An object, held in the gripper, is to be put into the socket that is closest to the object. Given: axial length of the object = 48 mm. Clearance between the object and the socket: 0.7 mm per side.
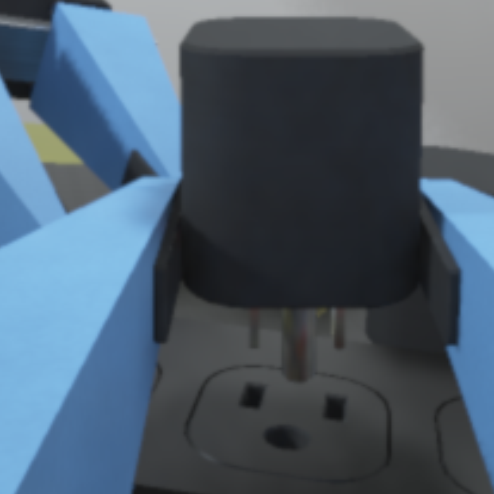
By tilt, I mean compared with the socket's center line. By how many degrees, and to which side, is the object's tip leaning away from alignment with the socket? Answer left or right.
4 degrees, right
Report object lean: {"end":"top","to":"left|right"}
{"end":"top","to":"left"}
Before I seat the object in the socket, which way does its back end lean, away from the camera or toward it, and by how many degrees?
Toward the camera, by 3 degrees.
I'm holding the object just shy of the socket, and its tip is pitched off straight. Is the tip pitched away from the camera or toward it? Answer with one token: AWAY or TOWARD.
AWAY
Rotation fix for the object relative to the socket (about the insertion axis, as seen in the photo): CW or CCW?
CW
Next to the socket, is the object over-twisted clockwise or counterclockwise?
counterclockwise
